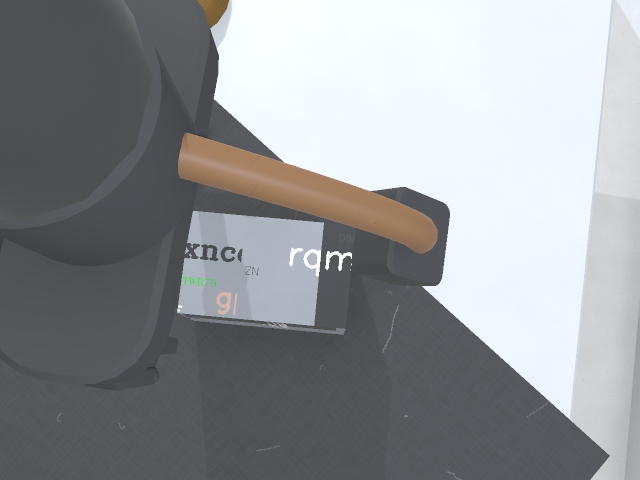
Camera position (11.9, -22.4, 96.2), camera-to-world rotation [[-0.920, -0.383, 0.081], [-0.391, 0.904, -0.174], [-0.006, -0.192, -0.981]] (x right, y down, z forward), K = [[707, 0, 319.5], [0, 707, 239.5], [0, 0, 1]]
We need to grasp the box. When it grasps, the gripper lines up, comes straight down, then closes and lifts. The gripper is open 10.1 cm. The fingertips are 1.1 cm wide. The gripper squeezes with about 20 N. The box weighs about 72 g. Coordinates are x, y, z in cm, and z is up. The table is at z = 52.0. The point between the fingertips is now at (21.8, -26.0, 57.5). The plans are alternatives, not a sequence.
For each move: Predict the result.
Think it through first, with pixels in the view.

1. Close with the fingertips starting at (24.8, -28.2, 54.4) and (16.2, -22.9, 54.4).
Open fingertips: (167, 204) and (259, 341)
Their height above the table: 2.4 cm
Way in: clear.
The fingers overlap it by 2.9 cm from their tips.
They meet a corner or a slope.
That's too steep for friction to hold.
Answer: It slips out as the fingers close.

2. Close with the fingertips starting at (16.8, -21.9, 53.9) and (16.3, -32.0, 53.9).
Open fingertips: (244, 353) and (318, 203)
Their height above the table: 1.9 cm
Way in: clear.
The fingers overlap it by 3.4 cm from their tips.
Width at the pads: 6.5 cm
Once gripped, the pads press on it about 20° from head-on.
Weight: about 72 g
Center of mass: (270, 275), 0.6 cm horizontally from the middle of where it's gripped
The pads can hold that.
Answer: It's held firmly, and lifts cleanly.

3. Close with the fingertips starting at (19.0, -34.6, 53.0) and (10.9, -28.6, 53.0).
Open fingertips: (296, 154) and (379, 289)
Their height above the table: 1.0 cm
Way in: clear.
The fingers overlap it by 4.3 cm from their tips.
They meet a corner or a slope.
That's too steep for friction to hold.
Answer: It slips out as the fingers close.

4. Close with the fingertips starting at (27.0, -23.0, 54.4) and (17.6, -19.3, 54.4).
Open fingertips: (95, 268) and (212, 388)
Their height above the table: 2.4 cm
Way in: clear.
Between the pads: nothing. They close 1.3 cm to the side of it.
Answer: The fingers miss it, and close on air.

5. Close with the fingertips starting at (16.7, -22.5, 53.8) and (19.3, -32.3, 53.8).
Open fingertips: (250, 344) and (276, 182)
Their height above the table: 1.8 cm
Way in: clear.
The fingers overlap it by 3.5 cm from their tips.
Width at the pads: 5.7 cm
Once gripped, the pads press on it head-on.
Weight: about 72 g
Center of mass: (270, 275), 0.6 cm horizontally from the middle of where it's gripped
The pads can hold that.
Answer: It's held firmly, and lifts cleanly.

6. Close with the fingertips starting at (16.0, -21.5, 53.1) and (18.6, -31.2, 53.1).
Open fingertips: (254, 365) and (280, 203)
Their height above the table: 1.1 cm
Way in: clear.
The fingers overlap it by 4.2 cm from their tips.
Width at the pads: 5.8 cm
Once gripped, the pads press on it head-on.
Weight: about 72 g
Center of mass: (270, 275), 0.2 cm horizontally from the middle of where it's gripped
The pads can hold that.
Answer: It's held firmly, and lifts cleanly.

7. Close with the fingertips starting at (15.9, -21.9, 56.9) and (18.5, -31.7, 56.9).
Open fingertips: (253, 358) and (281, 182)
Their height above the table: 4.9 cm
Way in: clear.
The fingers overlap it by 0.5 cm from their tips.
Width at the pads: 5.7 cm
Once gripped, the pads press on it head-on.
Weight: about 72 g
Center of mass: (270, 275), 0.1 cm horizontally from the middle of where it's gripped
The pads can hold that.
Answer: It's held firmly, and lifts cleanly.

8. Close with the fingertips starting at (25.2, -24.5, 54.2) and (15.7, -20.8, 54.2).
Open fingertips: (135, 258) and (253, 377)
Their height above the table: 2.2 cm
Way in: clear.
The fingers overlap it by 3.1 cm from their tips.
They meet a corner or a slope.
That's too steep for friction to hold.
Answer: It slips out as the fingers close.
